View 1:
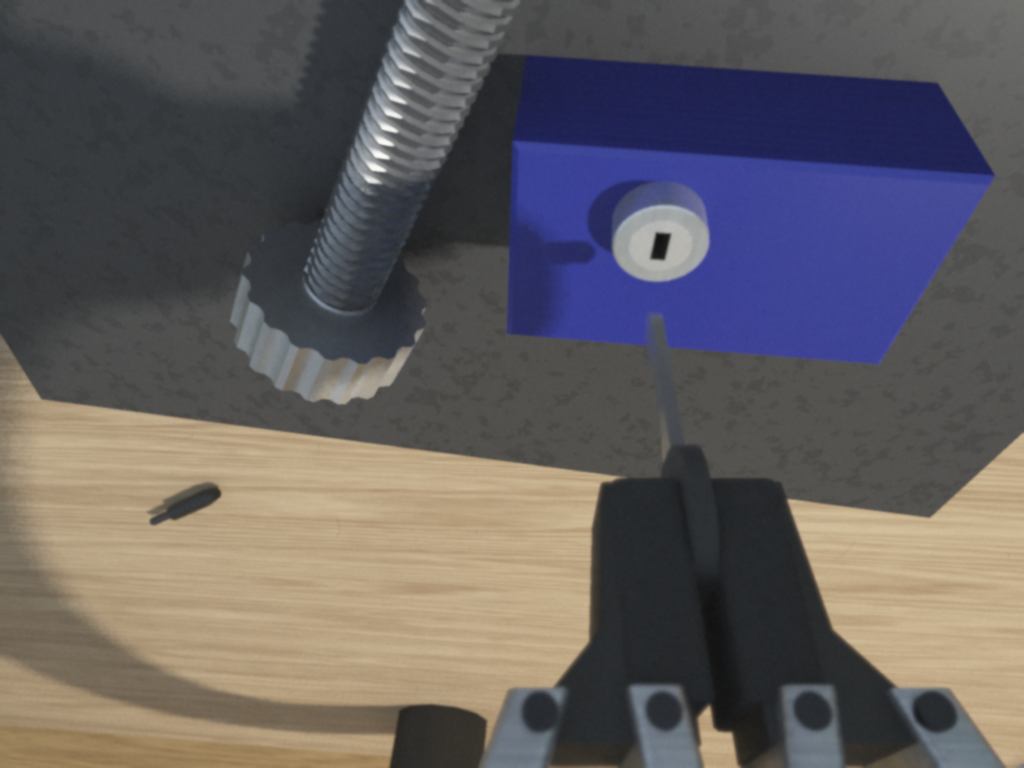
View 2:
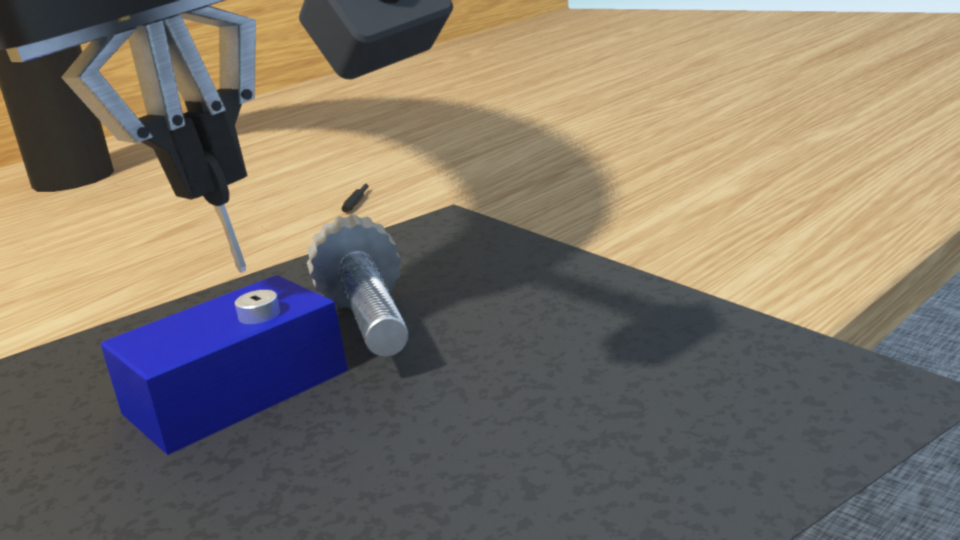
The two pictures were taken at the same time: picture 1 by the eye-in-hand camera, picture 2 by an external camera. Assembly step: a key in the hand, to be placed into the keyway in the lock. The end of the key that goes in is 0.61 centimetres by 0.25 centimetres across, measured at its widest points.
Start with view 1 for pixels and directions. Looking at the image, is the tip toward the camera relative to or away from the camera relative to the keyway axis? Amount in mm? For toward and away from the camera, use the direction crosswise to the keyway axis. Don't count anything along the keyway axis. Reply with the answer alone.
away, 8.3 mm
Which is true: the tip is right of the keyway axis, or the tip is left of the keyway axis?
left
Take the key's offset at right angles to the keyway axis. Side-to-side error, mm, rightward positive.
-2.5 mm
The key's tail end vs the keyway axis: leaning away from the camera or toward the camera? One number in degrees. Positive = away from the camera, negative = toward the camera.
5
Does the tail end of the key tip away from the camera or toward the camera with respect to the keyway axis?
away
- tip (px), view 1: [652, 315]
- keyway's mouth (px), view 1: [660, 246]
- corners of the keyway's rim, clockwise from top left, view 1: [655, 231], [671, 233], [665, 260], [649, 259]
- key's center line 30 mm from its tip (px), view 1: [672, 446]
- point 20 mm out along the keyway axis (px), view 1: [665, 317]
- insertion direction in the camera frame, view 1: [0.09, -0.75, 0.65]
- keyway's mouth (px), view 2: [255, 298]
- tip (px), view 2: [242, 271]
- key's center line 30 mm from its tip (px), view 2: [220, 209]
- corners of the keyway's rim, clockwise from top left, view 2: [249, 297], [255, 295], [262, 298], [256, 301]
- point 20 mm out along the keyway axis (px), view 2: [246, 256]
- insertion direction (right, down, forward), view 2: [0.12, 0.92, 0.38]
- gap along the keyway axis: 10.6 mm
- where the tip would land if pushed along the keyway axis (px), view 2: [247, 293]
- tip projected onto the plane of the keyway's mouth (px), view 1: [650, 279]
